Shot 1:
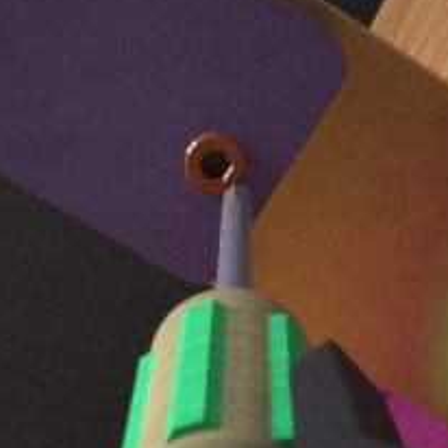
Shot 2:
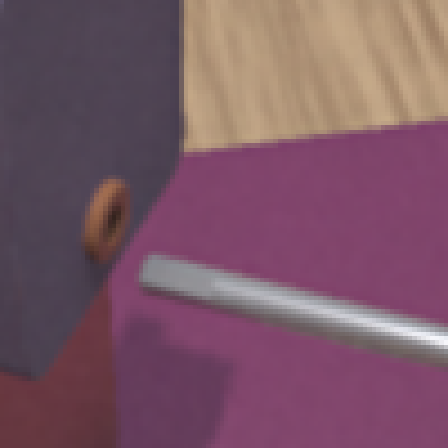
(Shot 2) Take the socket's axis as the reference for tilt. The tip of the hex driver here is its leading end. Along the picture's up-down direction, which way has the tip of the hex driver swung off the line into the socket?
Downward
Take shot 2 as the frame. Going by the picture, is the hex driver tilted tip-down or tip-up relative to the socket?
tip-down
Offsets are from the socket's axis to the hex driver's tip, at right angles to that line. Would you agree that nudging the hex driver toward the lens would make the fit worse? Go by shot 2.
No
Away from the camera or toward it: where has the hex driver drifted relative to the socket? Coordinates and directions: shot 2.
Away from it
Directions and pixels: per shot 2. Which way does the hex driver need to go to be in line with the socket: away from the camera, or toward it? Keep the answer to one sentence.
It needs to go toward the camera.
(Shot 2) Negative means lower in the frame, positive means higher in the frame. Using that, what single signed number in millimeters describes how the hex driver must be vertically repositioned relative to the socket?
+5.1 mm
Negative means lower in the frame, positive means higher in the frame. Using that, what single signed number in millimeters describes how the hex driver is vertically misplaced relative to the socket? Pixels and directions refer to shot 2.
-5.1 mm
